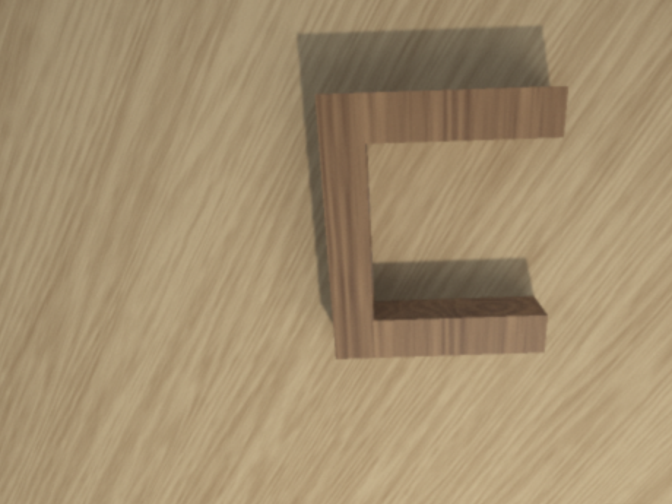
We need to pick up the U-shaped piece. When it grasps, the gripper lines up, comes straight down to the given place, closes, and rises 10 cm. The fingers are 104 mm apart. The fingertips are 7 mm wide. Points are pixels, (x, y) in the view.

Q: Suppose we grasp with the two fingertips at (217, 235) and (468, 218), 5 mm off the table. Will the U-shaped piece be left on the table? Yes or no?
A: No
